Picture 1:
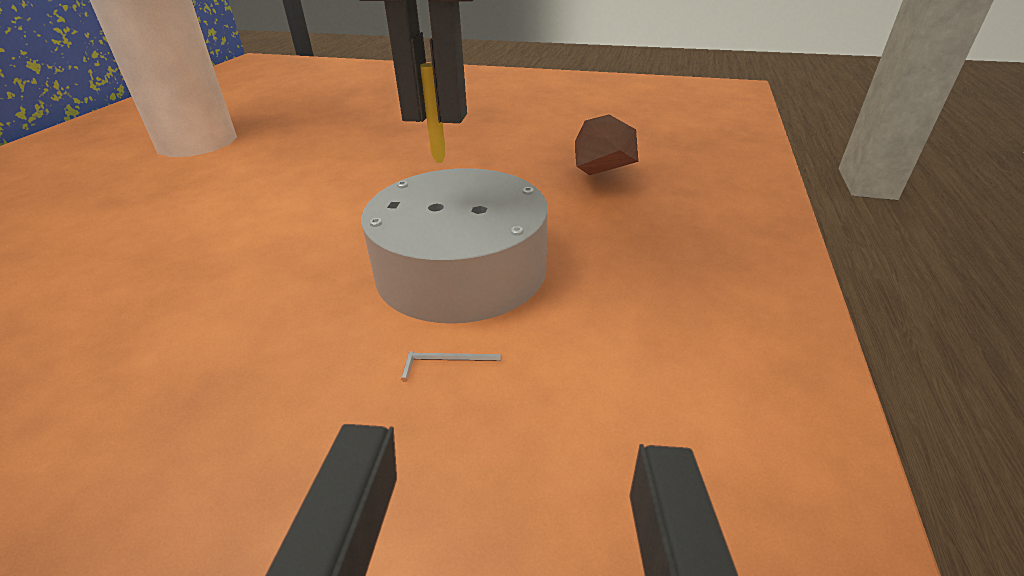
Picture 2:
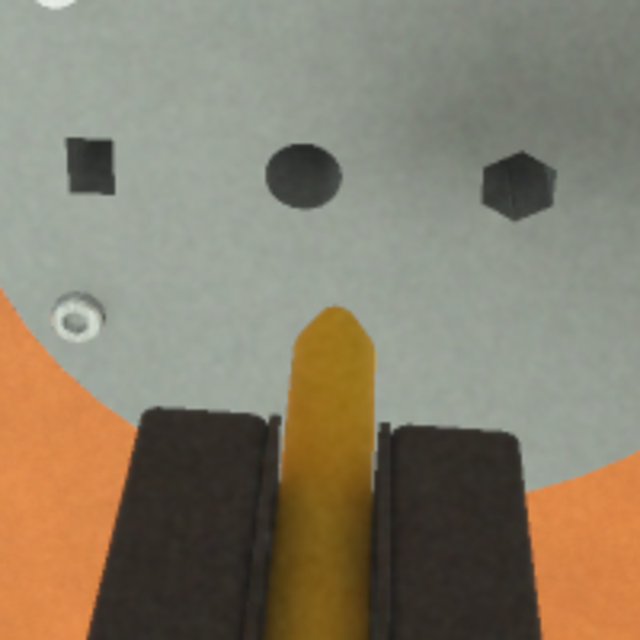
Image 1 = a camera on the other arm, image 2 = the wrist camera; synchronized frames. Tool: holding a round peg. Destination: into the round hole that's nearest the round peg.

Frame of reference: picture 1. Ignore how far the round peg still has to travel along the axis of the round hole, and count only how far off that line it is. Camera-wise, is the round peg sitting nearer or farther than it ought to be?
nearer
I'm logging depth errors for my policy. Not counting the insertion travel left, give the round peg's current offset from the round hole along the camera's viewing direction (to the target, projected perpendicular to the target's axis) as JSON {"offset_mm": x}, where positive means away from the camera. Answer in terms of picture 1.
{"offset_mm": -1.0}
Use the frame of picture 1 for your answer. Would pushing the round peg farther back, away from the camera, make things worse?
No
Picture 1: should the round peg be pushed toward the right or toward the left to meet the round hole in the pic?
toward the left
